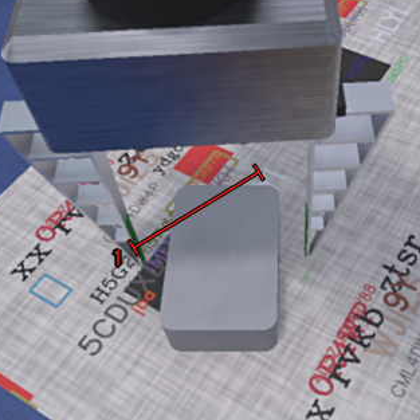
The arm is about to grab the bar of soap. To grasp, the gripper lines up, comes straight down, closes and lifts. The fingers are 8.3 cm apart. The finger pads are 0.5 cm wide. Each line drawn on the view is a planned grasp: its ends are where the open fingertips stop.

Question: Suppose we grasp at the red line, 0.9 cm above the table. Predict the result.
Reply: It slips out as the fingers close.
